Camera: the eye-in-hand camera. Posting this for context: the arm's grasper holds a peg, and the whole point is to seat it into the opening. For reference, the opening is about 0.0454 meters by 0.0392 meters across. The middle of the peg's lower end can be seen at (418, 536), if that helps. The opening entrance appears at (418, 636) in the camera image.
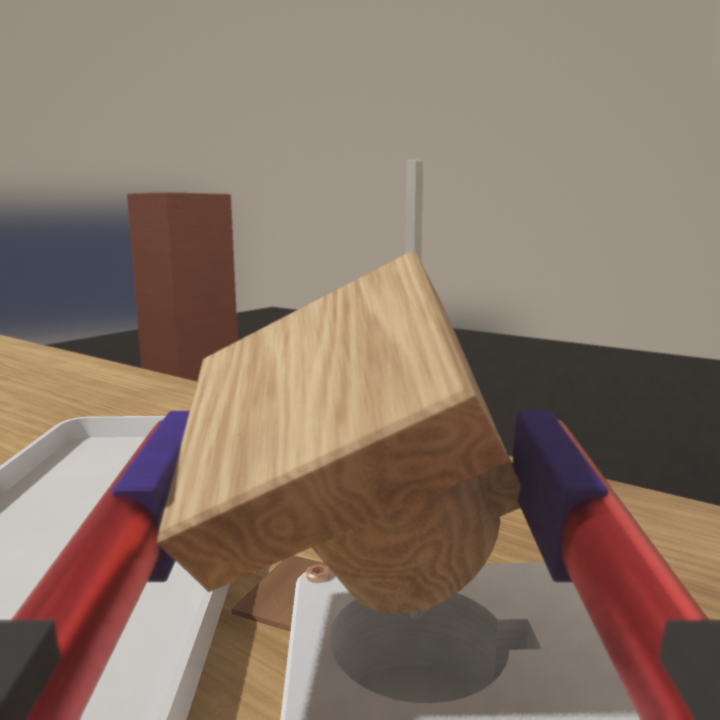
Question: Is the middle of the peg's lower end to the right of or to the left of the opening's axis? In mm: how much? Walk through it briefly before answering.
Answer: Leading end at (418, 536), opening at (418, 636)
Gap along the axis ≈ 20.2 mm
Pushed straight in, it lands at (417, 615)
Its miss has a component of 1.4 px to the left
Scale that way ≈ 4.45 px/mm
Offset = 1.4 / 4.45 = 0.3 mm
Answer: 0.3 mm left
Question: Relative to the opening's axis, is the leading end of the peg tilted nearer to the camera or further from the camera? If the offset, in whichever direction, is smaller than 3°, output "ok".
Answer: Further
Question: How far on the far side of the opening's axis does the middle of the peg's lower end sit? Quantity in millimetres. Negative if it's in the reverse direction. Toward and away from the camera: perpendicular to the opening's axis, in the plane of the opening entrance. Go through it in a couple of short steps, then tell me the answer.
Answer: Leading end at (418, 536), opening at (418, 636)
Gap along the axis ≈ 20.2 mm
Pushed straight in, it lands at (417, 615)
Its miss has a component of 20.3 px further from the camera
Scale that way ≈ 2.81 px/mm
Offset = 20.3 / 2.81 = 7.2 mm
Answer: 7.2
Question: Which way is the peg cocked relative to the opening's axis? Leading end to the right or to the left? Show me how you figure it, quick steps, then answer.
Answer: Leading end at (418, 536)
50 mm back along its center line: (306, 374)
If it were straight, that would be at (423, 315)
The difference has a component of 109.0 px to the left
At about 5.09 px/mm, that's 109.0 / 5.09 = 21.4 mm
Its tail end leans asin(21.4 / 50) = 25° that way, so its leading end points to the right
Answer: Right
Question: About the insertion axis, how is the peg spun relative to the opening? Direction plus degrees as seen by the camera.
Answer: CW 2°
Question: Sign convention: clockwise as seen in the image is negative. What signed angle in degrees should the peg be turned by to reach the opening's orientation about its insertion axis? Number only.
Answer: 2
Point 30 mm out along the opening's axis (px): (420, 511)
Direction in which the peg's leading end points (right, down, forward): [0.46, 0.74, 0.49]
